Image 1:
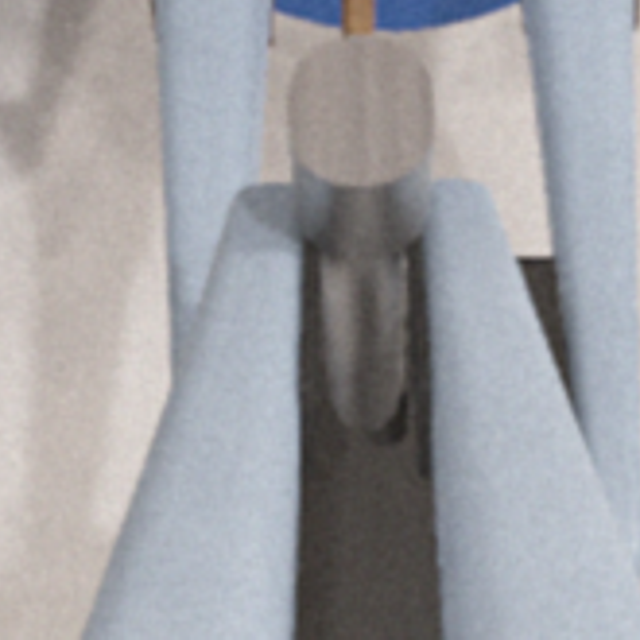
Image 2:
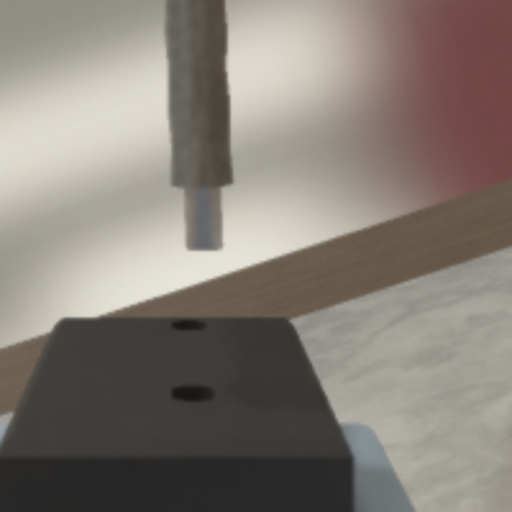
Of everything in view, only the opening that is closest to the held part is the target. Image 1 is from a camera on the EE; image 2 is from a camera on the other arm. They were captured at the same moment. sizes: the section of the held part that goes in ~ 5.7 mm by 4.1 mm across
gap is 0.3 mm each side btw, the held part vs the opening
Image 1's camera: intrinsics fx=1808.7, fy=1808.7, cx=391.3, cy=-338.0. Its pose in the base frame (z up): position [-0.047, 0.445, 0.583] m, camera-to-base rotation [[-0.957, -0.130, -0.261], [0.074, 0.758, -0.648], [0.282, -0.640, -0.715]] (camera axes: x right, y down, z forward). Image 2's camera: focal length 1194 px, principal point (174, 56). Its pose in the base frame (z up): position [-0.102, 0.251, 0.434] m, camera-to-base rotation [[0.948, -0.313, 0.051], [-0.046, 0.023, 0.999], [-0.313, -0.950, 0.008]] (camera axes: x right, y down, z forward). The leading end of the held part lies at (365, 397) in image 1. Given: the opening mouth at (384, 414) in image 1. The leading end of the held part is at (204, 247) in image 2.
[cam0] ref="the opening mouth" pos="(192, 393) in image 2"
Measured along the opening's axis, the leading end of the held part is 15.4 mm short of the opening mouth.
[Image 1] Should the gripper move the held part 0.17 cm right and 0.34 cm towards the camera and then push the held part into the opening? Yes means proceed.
No. That move goes the wrong way. Swing the held part's back end 2.2° left, pivoting on its leading end. Move the held part 0.17 cm right and 0.34 cm away from the camera. Then guide it straight in.
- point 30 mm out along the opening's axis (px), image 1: (372, 299)
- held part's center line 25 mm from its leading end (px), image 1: (363, 293)
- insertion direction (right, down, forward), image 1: [0.03, 0.66, 0.75]
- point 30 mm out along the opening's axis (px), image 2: (192, 119)
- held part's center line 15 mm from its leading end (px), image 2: (199, 114)
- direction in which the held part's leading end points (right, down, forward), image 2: [0.04, 1.00, -0.01]
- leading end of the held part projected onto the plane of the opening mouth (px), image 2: (204, 384)
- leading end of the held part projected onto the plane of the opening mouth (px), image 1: (371, 450)

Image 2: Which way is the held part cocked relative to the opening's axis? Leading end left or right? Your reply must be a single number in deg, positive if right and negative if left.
2.3

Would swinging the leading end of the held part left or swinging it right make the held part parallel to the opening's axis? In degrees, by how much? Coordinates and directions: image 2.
2.3° left
